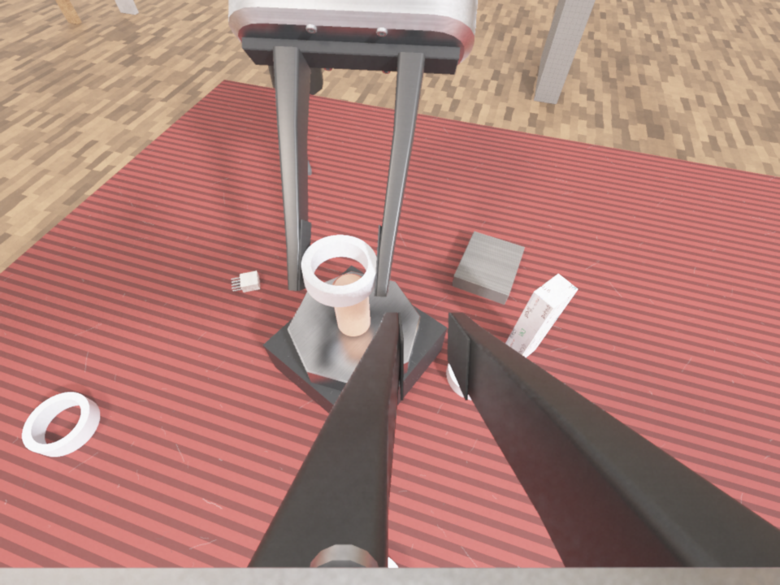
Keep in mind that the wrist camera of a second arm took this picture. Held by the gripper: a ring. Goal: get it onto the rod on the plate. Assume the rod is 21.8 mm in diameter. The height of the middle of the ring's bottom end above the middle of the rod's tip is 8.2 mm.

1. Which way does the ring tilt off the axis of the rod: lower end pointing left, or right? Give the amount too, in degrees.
3° left
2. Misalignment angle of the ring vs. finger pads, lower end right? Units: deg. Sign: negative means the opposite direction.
-3
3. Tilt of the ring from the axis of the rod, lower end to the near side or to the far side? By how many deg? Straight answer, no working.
1° to the far side
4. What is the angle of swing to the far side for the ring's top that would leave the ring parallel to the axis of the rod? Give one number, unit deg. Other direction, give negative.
1
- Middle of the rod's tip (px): (349, 286)
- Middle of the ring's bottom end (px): (340, 277)
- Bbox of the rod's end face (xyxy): [334, 274, 364, 298]
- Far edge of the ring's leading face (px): (337, 250)
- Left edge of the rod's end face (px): (334, 288)
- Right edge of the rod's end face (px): (364, 284)
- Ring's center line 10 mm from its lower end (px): (340, 266)
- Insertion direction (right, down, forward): [-0.01, 0.58, 0.82]
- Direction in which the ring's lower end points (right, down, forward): [-0.07, 0.57, 0.82]
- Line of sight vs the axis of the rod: 37°
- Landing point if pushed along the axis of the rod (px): (342, 285)
